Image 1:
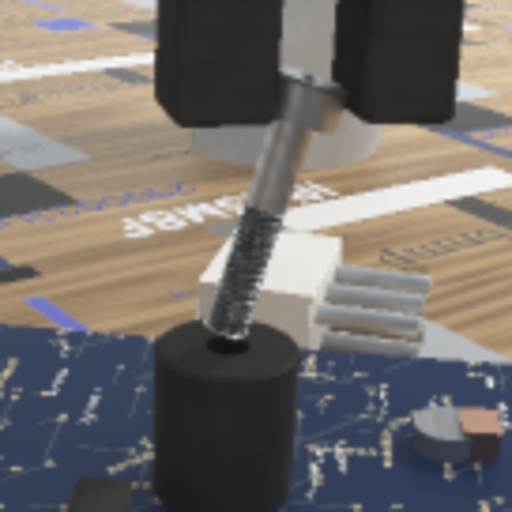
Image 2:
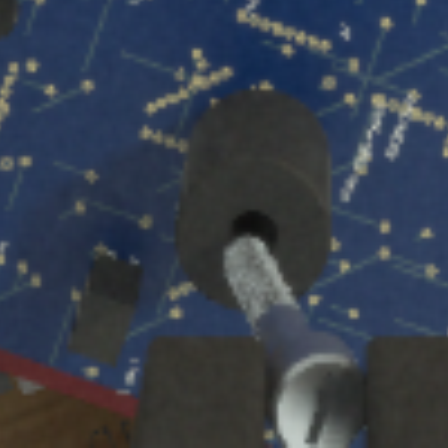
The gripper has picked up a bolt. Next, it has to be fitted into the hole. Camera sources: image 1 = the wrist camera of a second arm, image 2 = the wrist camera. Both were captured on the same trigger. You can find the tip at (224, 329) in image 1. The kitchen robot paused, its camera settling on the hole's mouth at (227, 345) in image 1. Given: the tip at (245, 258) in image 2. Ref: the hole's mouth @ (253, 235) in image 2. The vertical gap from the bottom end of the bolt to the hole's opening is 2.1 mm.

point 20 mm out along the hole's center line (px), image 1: (237, 136)
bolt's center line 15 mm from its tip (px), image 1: (275, 176)
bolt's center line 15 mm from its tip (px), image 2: (289, 346)
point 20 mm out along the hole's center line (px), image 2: (244, 358)
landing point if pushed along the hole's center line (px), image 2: (245, 246)
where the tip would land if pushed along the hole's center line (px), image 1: (223, 350)
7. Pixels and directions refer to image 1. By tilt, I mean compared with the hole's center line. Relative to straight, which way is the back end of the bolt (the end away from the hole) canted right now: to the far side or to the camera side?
Far side
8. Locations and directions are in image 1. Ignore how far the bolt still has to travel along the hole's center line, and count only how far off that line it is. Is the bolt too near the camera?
Yes
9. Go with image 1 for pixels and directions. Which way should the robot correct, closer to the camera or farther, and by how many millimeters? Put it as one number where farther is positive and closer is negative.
+1.1 mm
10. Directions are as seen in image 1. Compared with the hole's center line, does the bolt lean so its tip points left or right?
left
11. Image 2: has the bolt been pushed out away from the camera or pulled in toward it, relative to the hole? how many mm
pushed out away from the camera, 1.0 mm
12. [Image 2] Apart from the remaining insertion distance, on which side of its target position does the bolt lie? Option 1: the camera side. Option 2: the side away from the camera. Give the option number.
2
